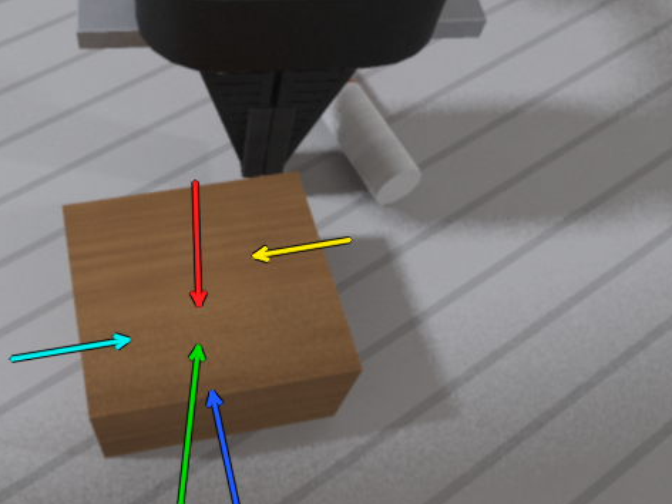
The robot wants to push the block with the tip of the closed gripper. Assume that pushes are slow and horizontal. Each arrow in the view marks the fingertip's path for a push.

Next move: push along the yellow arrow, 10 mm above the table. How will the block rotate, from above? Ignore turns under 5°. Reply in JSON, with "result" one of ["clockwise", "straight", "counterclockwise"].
{"result": "counterclockwise"}
